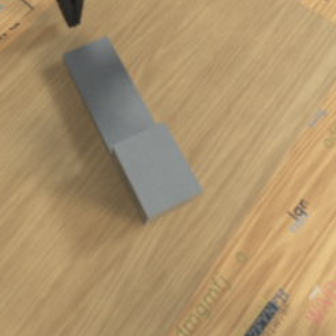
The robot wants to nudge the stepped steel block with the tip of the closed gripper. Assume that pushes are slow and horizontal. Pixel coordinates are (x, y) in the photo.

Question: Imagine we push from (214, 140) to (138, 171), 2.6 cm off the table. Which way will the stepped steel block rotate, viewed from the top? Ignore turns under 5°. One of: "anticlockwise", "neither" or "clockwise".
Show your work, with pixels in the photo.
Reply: In the photo, it goes mostly left.
The center of mass is at (134, 139). Projected to the push's height, it's at (135, 133).
The push's line passes below the center of mass.
Pushing left, below the center of mass, turns it clockwise.
Answer: clockwise
